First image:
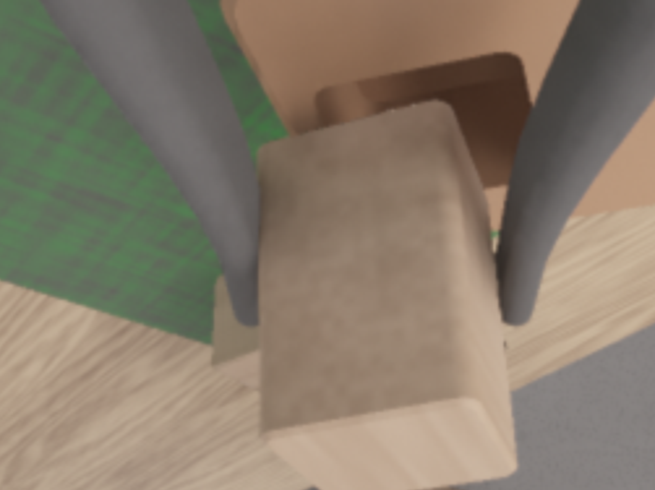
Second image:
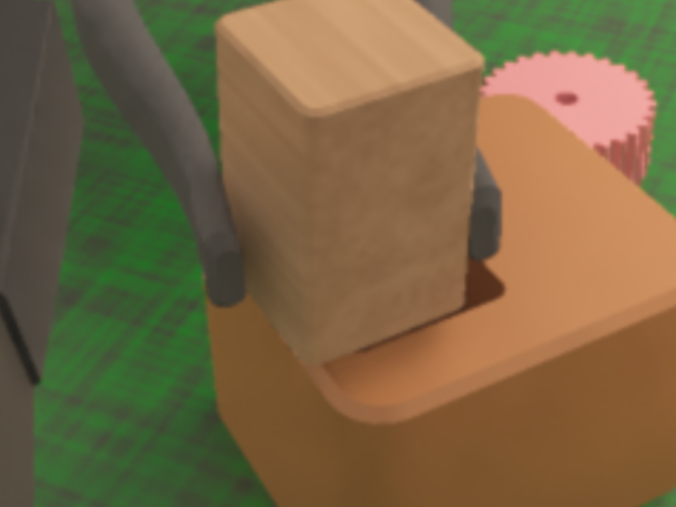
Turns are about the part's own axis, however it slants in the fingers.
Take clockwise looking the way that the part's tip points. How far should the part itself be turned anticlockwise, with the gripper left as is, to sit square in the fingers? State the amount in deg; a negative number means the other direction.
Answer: -18
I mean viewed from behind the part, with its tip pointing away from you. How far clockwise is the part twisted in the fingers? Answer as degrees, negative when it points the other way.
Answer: -18
